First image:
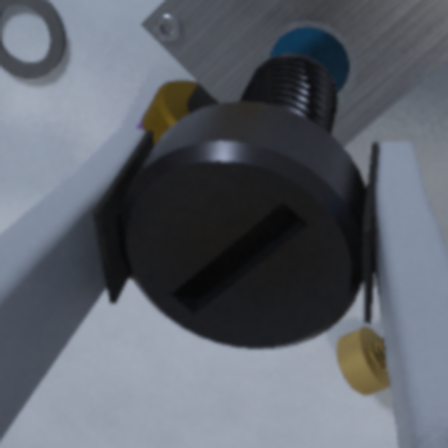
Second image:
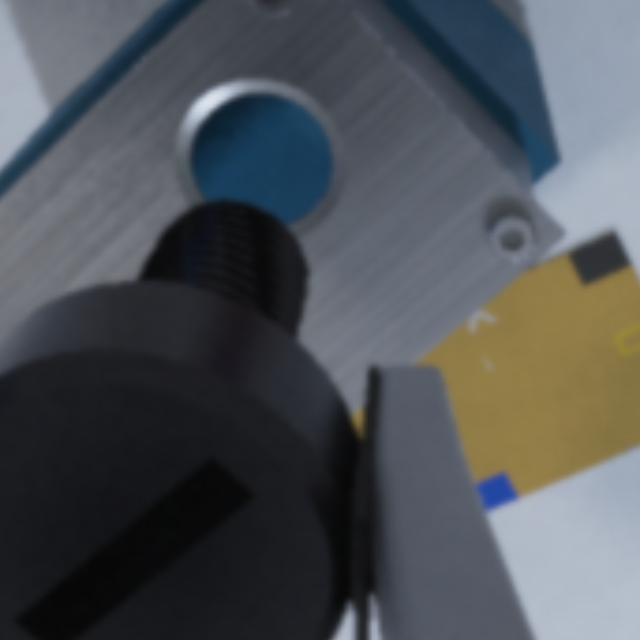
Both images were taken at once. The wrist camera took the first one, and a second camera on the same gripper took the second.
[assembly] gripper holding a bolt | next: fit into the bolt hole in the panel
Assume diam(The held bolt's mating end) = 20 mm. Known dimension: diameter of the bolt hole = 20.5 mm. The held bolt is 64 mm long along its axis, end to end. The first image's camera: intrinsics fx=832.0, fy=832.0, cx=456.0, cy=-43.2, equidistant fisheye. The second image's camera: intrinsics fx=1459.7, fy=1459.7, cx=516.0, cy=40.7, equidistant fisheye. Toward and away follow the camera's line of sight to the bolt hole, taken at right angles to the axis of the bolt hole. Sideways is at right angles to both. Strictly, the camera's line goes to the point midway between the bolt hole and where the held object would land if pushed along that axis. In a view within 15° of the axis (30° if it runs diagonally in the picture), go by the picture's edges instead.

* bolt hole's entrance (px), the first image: (308, 67)
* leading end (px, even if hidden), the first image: (293, 93)
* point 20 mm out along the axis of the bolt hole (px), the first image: (298, 98)
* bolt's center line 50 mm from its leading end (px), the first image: (252, 213)
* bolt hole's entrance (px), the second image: (259, 164)
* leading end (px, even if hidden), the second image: (230, 270)
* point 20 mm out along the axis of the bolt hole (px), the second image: (240, 213)
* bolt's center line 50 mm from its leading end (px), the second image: (157, 477)
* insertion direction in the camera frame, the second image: [-0.04, -0.23, 0.97]
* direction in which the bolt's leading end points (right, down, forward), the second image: [-0.04, -0.23, 0.97]
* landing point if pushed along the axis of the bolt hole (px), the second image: (258, 195)
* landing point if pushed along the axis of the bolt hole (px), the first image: (309, 50)

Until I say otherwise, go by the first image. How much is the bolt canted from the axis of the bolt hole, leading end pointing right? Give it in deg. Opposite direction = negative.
0.0

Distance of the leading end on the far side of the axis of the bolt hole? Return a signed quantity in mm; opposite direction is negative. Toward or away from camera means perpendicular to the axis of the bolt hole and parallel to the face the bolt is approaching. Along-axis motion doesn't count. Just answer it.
-4.4

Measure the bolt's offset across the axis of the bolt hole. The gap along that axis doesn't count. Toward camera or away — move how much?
4.4 mm away from the camera.

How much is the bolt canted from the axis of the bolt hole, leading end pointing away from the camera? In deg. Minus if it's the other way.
0.0

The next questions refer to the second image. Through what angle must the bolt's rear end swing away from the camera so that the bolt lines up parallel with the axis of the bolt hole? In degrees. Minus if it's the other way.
0.0
